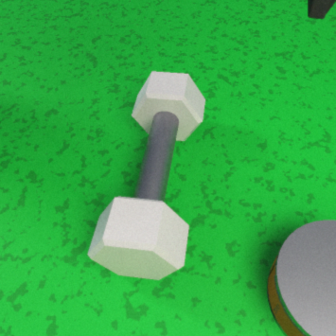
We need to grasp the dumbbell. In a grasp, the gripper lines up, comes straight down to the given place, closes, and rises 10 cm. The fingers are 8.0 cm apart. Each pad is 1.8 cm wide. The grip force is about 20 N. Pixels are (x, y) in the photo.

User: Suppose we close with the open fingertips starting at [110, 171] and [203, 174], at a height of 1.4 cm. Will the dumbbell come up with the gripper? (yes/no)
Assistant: yes
